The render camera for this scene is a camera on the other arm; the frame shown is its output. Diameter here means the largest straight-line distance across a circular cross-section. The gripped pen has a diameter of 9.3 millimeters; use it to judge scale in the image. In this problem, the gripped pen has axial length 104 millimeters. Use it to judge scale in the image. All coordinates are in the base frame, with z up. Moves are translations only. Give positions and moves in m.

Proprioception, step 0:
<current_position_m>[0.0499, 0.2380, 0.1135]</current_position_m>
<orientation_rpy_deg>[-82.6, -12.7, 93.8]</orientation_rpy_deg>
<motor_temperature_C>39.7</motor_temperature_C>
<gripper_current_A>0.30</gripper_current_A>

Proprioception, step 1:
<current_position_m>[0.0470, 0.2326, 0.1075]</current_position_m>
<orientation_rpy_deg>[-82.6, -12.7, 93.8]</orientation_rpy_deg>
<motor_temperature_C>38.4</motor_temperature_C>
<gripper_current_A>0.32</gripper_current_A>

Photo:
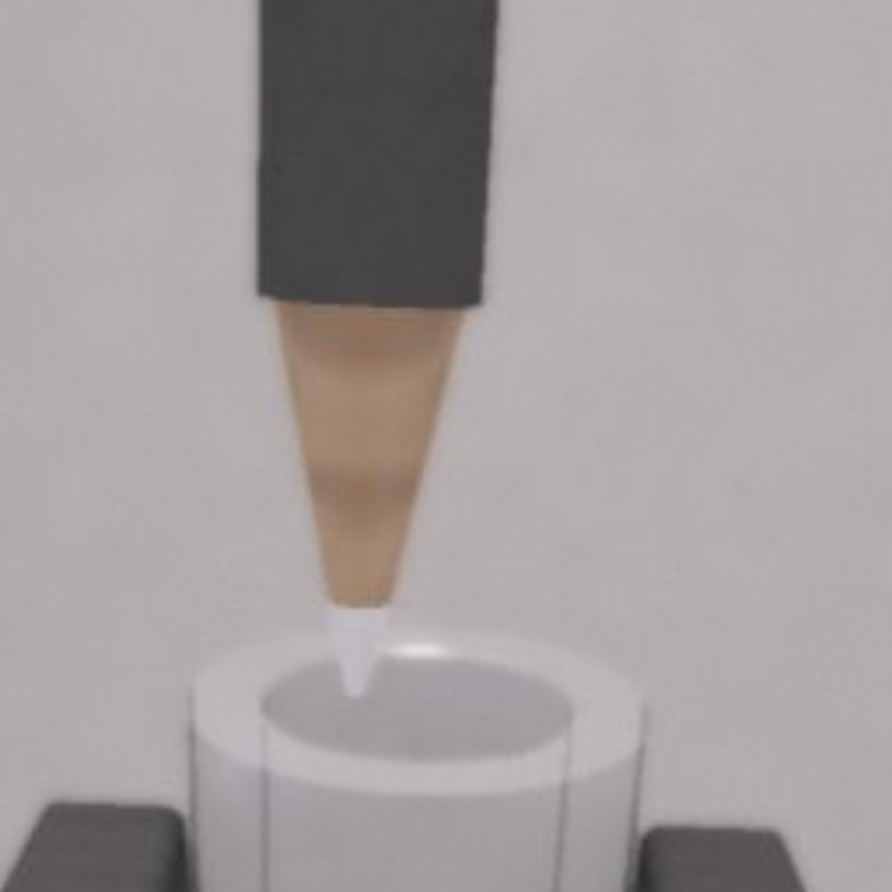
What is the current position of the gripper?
[0.0470, 0.2326, 0.1075]
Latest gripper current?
0.32 A
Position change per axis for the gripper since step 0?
[-0.0029, -0.0054, -0.0060]
